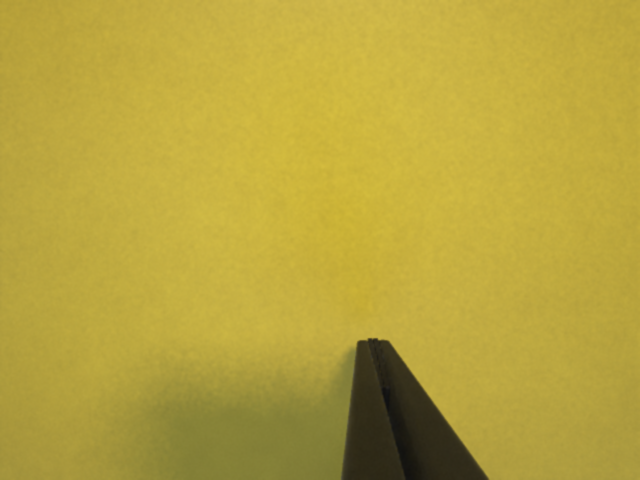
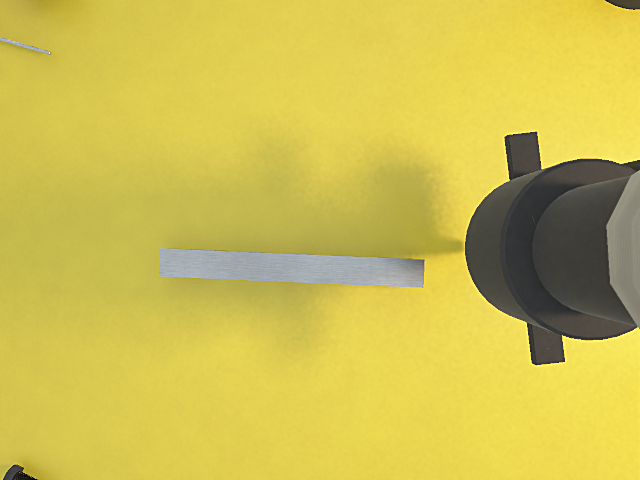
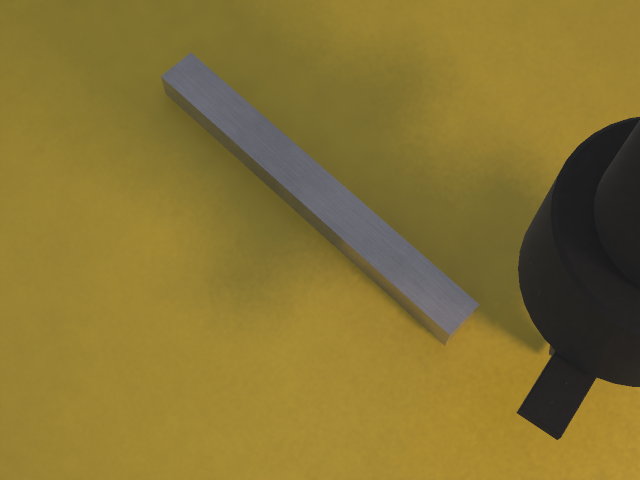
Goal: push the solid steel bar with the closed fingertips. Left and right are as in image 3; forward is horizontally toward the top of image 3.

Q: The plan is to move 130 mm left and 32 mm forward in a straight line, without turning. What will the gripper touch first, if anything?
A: The solid steel bar
